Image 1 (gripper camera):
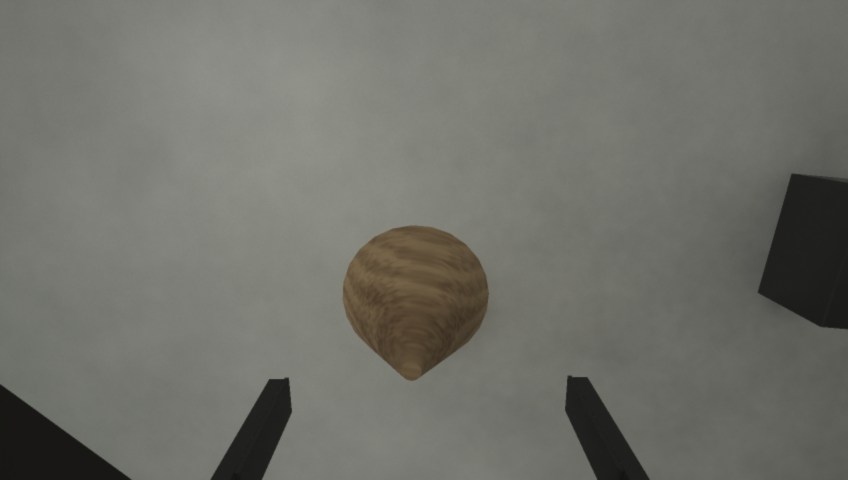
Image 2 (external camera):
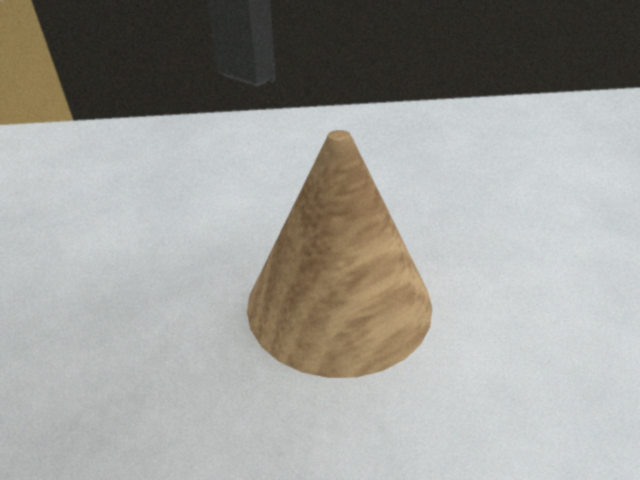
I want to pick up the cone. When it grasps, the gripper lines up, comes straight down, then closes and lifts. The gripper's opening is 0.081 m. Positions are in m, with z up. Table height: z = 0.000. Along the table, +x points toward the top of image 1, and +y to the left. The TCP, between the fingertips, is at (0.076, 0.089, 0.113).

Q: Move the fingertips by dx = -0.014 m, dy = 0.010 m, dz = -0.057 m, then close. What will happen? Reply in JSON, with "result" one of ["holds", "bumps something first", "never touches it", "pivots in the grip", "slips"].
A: {"result": "holds"}

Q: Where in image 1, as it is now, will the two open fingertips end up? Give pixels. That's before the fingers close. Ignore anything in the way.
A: (307, 345) and (501, 344)

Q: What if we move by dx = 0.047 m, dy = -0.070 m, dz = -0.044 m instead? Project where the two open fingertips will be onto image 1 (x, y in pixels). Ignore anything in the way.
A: (509, 208) and (736, 206)

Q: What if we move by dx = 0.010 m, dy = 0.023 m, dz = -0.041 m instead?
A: (256, 308) and (473, 307)

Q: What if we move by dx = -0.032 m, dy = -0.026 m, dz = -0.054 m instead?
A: (392, 390) and (585, 389)

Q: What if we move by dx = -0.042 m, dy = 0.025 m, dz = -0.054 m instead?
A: (273, 410) and (464, 409)

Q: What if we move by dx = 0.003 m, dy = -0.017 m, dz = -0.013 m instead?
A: (353, 363) and (608, 361)

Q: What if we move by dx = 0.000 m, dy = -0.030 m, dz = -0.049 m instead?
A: (399, 324) and (606, 322)
